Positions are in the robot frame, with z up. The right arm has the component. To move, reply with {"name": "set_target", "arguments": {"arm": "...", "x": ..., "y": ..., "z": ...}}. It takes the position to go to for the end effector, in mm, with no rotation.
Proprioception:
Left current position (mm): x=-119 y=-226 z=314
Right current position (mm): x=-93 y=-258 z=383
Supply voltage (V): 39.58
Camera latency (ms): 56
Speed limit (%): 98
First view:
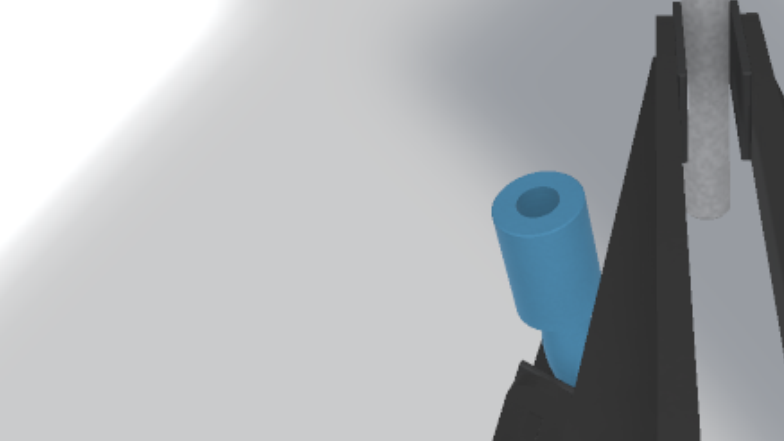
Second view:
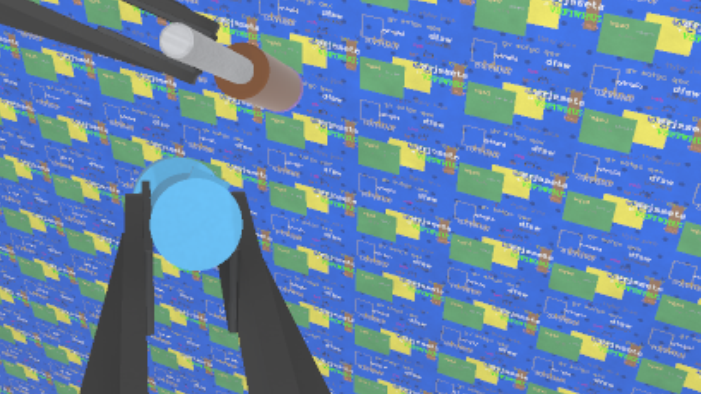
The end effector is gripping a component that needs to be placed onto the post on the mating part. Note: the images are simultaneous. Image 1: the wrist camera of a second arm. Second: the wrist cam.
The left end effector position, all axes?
x=-119 y=-226 z=314

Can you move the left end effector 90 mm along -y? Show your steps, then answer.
Now at x=-119 y=-226 z=314
Move by x=0 y=-90 z=0
x: -119 + 0 = -119
y: -226 - 90 = -316
z: 314 + 0 = 314
=> {"name": "set_target", "arguments": {"arm": "left", "x": -119, "y": -316, "z": 314}}
